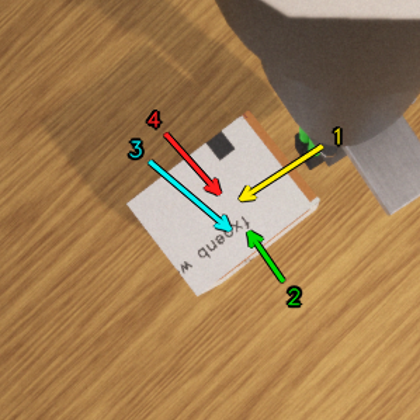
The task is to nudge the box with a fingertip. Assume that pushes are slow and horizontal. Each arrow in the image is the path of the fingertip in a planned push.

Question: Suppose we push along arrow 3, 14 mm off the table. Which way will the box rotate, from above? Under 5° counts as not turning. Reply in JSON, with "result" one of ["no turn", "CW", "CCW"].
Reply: {"result": "CCW"}
